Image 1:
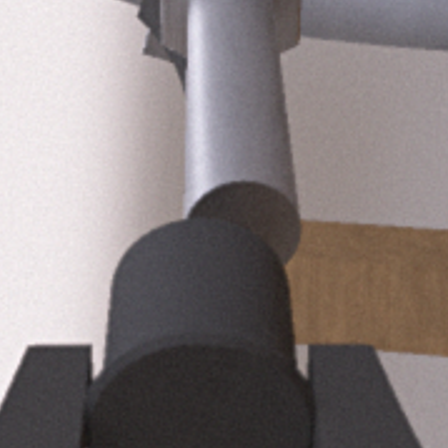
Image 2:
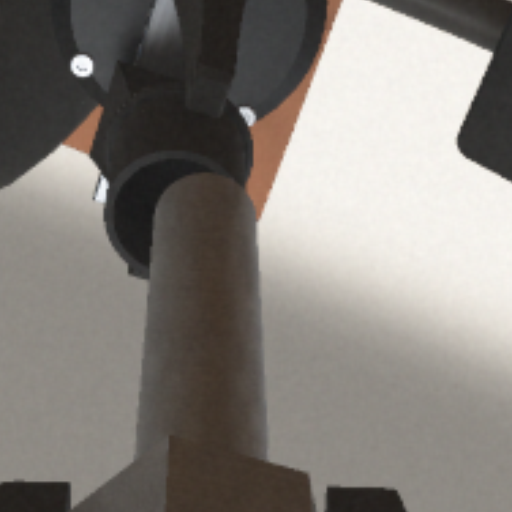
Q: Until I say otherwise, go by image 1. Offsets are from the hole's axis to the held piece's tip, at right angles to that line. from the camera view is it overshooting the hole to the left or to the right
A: to the right
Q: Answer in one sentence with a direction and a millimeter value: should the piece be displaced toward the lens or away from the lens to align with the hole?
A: It should be displaced 2.9 mm away from the lens.
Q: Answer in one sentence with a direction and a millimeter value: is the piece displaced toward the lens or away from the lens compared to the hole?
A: It is displaced 2.9 mm toward the lens.
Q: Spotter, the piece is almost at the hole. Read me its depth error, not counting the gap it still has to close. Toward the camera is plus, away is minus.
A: +2.9 mm
